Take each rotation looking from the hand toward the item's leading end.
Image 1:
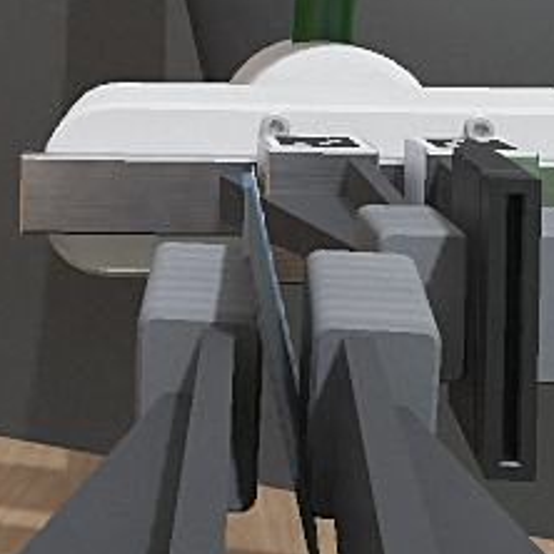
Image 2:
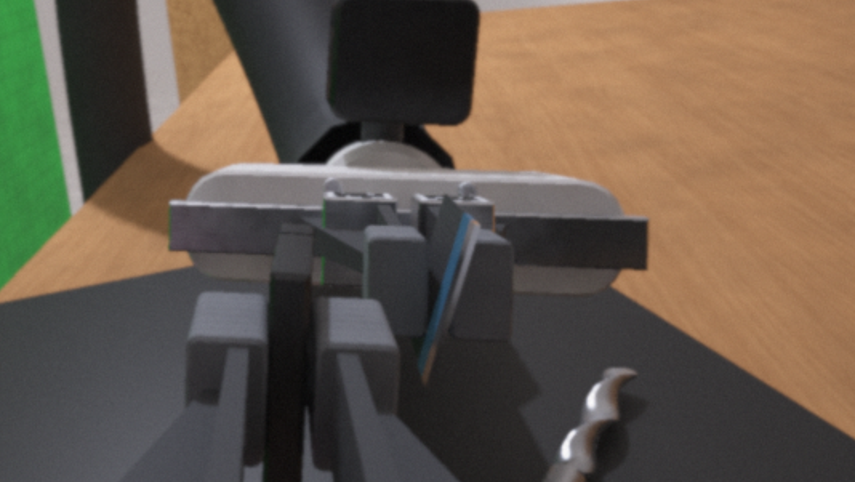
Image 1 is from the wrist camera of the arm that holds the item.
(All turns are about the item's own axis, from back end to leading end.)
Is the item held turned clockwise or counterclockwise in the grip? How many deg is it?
Counterclockwise, 14°
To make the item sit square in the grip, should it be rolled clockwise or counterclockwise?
Clockwise
